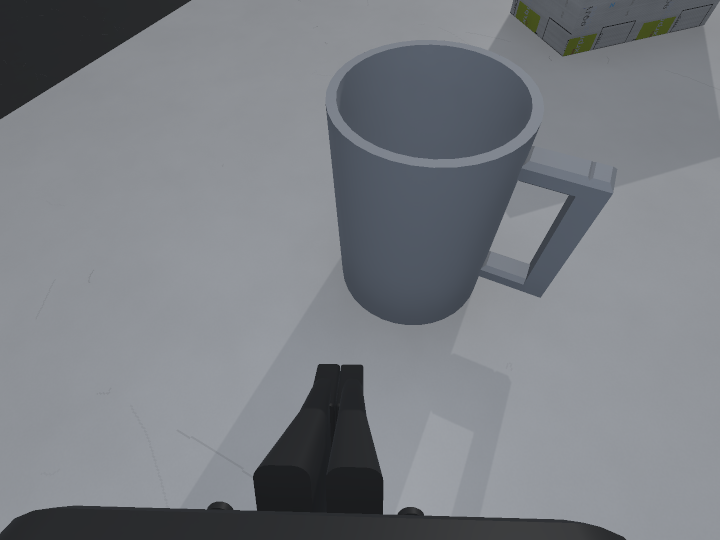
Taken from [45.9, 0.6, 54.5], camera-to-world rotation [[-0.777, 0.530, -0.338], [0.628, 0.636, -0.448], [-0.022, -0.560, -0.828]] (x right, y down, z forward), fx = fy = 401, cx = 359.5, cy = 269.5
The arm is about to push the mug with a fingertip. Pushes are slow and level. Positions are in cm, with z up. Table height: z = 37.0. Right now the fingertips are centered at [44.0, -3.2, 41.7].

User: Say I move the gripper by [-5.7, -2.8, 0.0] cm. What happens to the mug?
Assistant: It slides along with almost no turn.

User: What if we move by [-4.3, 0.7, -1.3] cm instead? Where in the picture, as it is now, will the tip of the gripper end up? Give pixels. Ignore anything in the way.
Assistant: [446, 341]

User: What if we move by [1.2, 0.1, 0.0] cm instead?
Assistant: [313, 415]

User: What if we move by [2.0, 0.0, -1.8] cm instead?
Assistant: [297, 442]

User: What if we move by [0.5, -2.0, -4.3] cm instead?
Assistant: [310, 391]

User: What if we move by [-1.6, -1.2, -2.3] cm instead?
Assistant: [357, 358]

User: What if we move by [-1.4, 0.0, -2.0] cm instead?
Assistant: [373, 381]

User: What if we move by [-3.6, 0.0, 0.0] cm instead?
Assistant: [421, 323]
